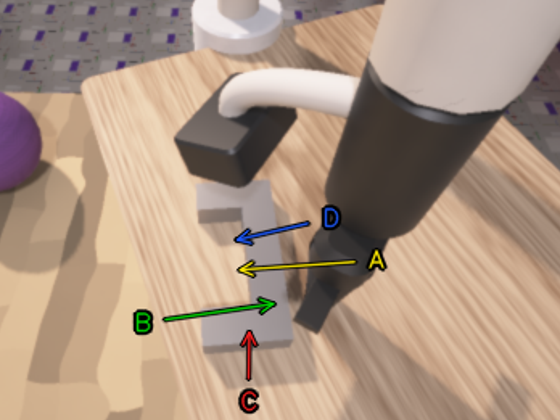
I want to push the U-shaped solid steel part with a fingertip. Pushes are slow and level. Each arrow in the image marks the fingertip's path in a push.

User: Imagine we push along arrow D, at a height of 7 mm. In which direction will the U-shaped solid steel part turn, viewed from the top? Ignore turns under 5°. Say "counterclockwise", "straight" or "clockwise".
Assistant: counterclockwise
